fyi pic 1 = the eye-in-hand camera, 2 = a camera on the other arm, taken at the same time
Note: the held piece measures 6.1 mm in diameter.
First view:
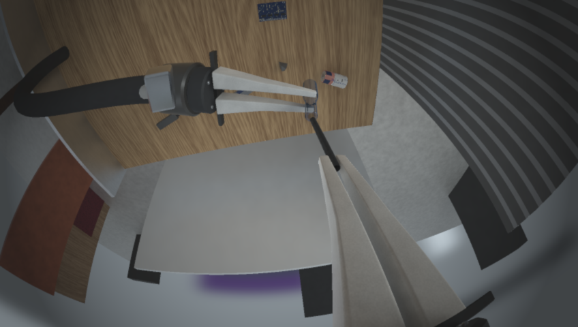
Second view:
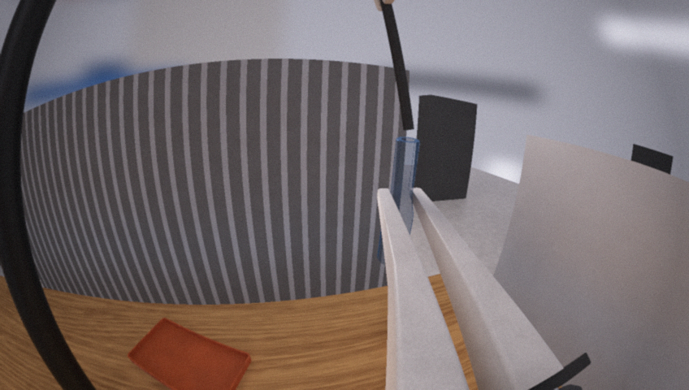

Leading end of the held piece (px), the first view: (312, 119)
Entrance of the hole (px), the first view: (311, 116)
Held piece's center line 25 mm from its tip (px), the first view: (318, 130)
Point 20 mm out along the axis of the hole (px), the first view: (311, 127)
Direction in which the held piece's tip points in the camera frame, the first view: [-0.09, -0.57, 0.82]
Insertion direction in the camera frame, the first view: [0.06, -0.70, 0.71]
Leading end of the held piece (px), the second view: (408, 129)
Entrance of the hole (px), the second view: (408, 139)
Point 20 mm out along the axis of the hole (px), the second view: (411, 102)
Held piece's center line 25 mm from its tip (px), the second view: (402, 83)
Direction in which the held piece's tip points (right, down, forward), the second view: [0.17, 0.93, 0.33]
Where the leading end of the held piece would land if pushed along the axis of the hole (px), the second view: (407, 138)
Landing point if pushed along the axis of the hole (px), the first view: (312, 117)
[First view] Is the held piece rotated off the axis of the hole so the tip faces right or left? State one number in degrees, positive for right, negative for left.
-10
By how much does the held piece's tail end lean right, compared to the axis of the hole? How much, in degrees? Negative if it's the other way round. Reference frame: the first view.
10
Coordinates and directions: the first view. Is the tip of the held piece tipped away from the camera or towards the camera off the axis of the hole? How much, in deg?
9 degrees away
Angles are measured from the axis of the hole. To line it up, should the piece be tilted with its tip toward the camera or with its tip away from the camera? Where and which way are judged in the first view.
Tilt it 9° with its tip toward the camera.
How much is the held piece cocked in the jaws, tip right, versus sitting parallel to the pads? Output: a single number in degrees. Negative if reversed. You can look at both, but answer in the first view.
0
